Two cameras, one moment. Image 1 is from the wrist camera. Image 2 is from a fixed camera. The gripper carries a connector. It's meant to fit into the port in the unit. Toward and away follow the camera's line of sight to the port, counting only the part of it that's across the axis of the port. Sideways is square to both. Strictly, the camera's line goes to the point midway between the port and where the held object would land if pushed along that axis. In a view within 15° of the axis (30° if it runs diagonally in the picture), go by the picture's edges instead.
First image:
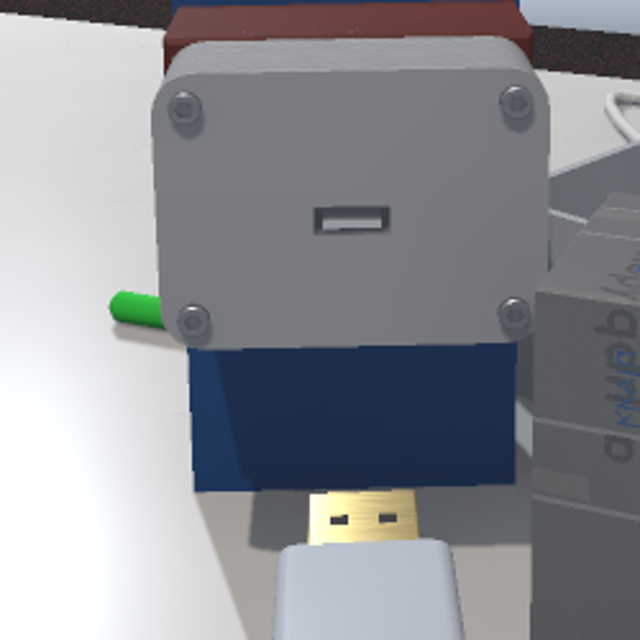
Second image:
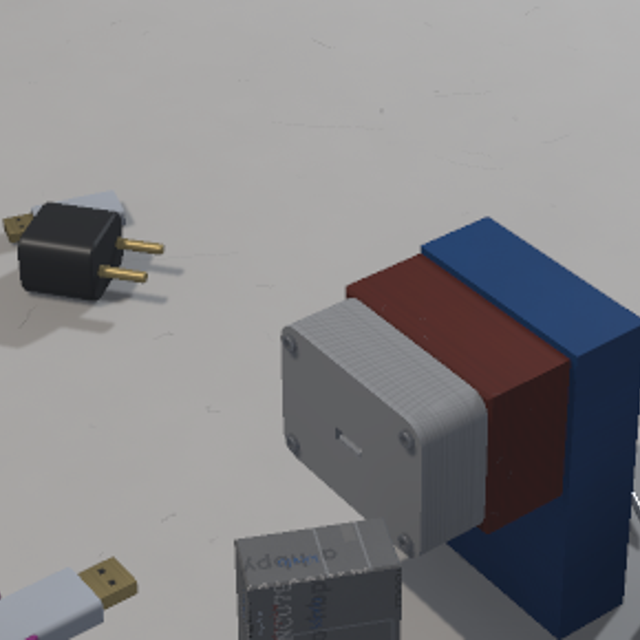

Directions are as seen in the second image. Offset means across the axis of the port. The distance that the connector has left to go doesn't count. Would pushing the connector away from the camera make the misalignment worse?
Yes
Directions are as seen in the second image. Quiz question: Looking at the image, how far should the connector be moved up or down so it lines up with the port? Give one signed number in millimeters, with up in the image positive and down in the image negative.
+5 mm
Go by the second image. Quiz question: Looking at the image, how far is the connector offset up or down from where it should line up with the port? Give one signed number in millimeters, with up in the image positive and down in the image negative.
-5 mm
